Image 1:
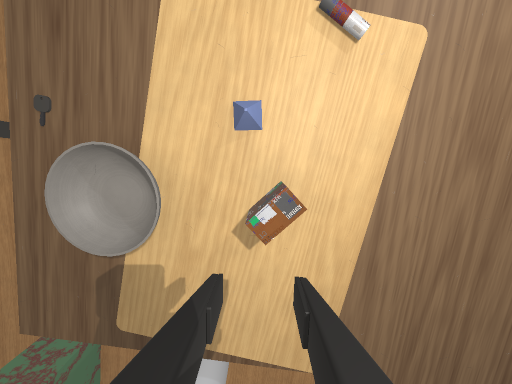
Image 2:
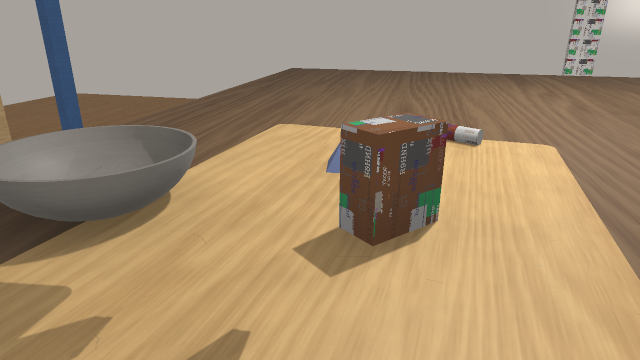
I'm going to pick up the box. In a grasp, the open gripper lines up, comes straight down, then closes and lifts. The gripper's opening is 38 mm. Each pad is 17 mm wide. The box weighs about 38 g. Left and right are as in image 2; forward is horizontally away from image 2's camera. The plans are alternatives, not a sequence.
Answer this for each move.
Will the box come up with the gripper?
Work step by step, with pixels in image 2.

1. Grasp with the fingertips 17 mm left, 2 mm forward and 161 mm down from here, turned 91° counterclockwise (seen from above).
Open fingertips: (336, 192) and (341, 172)
Their height above the table: 32 mm
Way in: clear.
The fingers overlap it by 39 mm from their tips.
They meet a corner or a slope.
That's too steep for friction to hold.
Answer: No.

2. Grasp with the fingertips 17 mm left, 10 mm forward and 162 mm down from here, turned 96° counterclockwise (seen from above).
Open fingertips: (340, 190) and (339, 171)
Their height above the table: 31 mm
Way in: a finger hits the box at (355, 127).
Answer: No.
